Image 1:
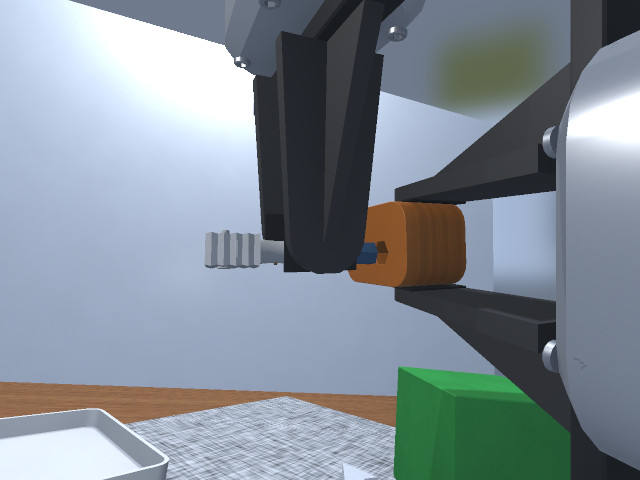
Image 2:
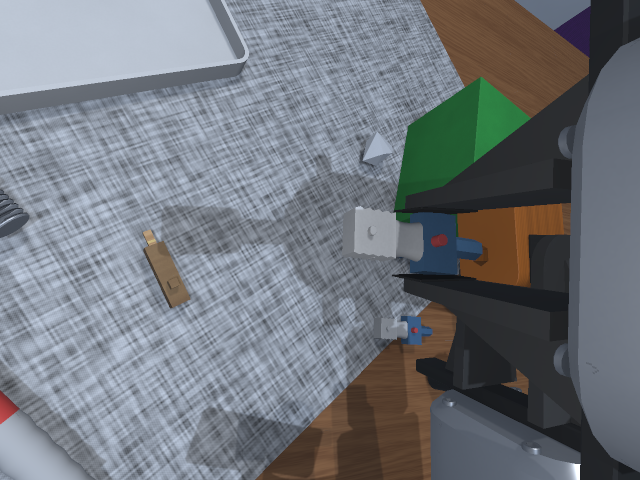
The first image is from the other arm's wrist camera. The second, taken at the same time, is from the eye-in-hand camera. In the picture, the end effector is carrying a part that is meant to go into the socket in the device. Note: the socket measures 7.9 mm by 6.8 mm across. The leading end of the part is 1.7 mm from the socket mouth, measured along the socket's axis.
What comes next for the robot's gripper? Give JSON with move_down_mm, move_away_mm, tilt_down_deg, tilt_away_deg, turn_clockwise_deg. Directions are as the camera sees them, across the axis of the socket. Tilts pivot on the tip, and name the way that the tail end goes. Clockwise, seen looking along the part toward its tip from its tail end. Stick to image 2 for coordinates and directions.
{"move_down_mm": 1.8, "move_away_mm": -0.2, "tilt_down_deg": 6, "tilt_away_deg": 1, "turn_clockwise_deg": 5}
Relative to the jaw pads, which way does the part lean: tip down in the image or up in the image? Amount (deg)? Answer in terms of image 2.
6° down
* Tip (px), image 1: (372, 253)
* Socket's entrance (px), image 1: (380, 252)
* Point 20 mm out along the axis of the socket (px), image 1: (320, 253)
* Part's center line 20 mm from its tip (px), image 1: (310, 252)
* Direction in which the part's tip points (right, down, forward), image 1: [0.96, 0.02, 0.28]
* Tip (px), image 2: (475, 250)
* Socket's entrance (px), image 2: (479, 255)
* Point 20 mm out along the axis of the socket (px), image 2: (432, 255)
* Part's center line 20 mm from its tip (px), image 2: (428, 243)
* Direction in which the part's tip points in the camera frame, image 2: [0.92, 0.12, 0.36]
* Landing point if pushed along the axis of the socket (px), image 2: (479, 250)
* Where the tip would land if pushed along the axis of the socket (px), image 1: (377, 253)
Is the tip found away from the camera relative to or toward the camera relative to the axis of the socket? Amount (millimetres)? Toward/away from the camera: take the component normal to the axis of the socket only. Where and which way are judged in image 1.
2 mm away
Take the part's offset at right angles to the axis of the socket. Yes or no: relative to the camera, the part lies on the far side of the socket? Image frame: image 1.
Yes
